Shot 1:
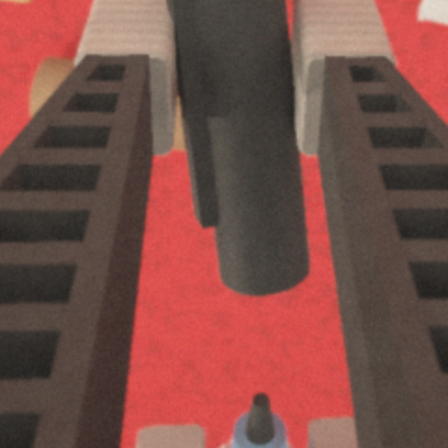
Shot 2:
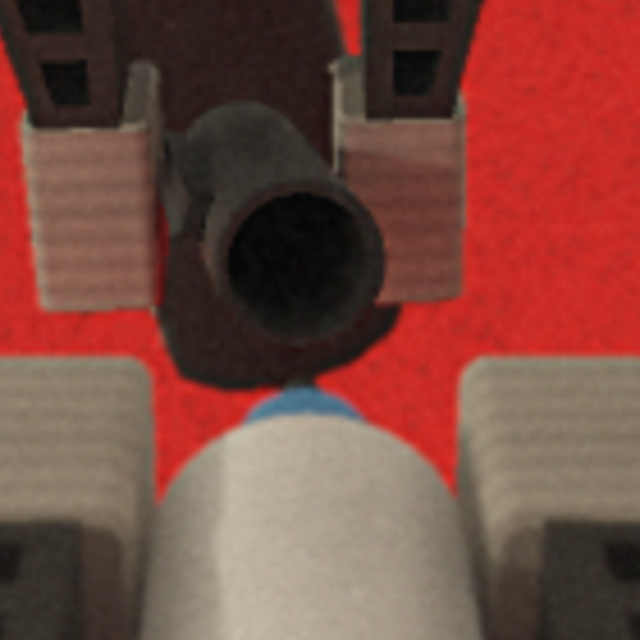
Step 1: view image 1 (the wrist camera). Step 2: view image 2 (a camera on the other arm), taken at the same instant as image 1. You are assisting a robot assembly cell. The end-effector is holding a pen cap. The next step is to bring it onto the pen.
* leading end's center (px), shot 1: [265, 271]
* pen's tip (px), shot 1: [261, 399]
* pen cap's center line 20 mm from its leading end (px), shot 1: [251, 143]
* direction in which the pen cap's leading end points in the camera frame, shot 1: [0.10, 0.97, 0.24]
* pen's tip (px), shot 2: [302, 397]
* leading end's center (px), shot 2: [300, 265]
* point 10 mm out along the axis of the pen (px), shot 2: [301, 331]
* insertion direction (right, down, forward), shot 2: [0.00, 0.47, -0.89]
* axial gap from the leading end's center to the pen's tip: 24.7 mm
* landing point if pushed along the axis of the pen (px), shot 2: [304, 416]
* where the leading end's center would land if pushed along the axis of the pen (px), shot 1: [261, 391]
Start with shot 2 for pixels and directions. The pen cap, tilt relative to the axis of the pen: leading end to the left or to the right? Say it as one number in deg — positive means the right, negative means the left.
6
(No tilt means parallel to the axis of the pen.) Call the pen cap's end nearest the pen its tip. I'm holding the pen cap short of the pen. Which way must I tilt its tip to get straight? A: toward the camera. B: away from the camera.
B
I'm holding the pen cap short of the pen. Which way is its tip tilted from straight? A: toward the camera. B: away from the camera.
A
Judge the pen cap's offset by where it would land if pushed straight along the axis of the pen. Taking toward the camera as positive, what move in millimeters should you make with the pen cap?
1.4 mm
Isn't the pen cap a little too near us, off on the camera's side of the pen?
No
